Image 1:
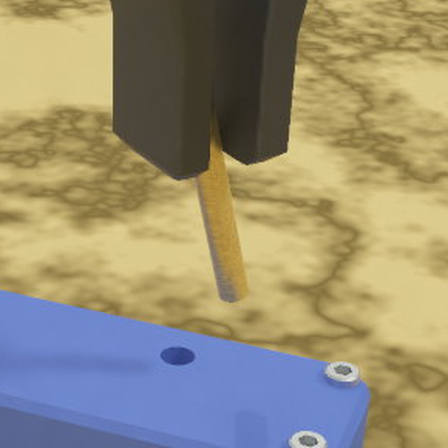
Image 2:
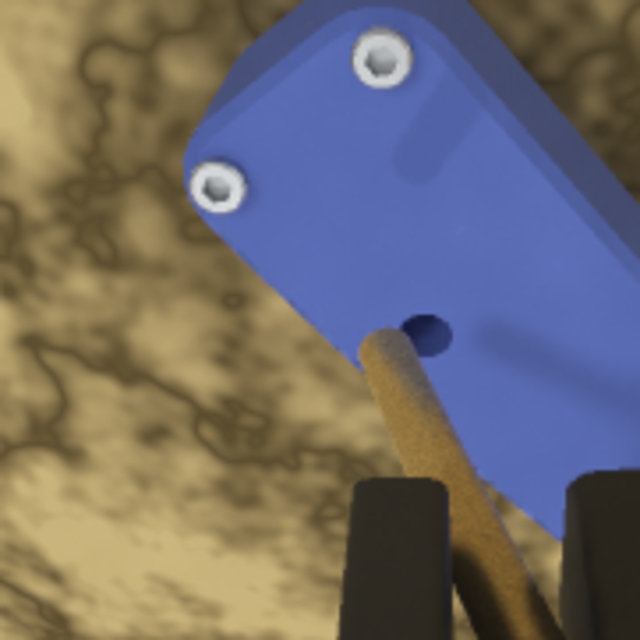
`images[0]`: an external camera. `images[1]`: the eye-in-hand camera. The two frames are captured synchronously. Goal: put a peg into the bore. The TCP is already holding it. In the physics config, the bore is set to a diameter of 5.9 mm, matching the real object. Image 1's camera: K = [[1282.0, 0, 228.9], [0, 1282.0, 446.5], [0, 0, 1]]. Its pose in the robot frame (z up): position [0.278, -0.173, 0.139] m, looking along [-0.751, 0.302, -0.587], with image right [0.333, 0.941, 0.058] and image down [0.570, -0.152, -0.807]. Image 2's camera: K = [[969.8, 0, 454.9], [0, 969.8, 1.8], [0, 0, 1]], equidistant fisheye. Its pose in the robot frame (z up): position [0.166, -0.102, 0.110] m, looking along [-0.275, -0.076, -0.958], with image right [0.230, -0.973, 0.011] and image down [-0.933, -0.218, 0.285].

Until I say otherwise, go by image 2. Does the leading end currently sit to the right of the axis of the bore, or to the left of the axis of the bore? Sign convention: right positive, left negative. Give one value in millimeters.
-3.8
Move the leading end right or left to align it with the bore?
Right
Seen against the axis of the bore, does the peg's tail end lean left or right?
Right
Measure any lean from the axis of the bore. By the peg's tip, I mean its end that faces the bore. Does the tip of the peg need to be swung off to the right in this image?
Yes.
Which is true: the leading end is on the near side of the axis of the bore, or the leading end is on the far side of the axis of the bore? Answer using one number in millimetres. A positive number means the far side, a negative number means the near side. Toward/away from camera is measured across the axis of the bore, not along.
-10.5
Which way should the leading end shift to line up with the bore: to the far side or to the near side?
Far side
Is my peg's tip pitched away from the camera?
Yes.
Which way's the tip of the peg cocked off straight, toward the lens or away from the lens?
Away
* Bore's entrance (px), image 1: (177, 355)
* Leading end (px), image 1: (233, 292)
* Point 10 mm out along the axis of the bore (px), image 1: (179, 304)
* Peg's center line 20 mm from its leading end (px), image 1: (212, 188)
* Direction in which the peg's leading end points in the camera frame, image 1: [0.15, 0.67, 0.73]
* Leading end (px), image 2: (385, 350)
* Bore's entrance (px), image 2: (425, 336)
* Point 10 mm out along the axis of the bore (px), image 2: (423, 394)
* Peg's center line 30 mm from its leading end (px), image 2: (497, 591)
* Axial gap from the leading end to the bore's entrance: 16.8 mm
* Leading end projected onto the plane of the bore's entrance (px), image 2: (393, 253)
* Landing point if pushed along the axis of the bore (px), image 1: (227, 382)
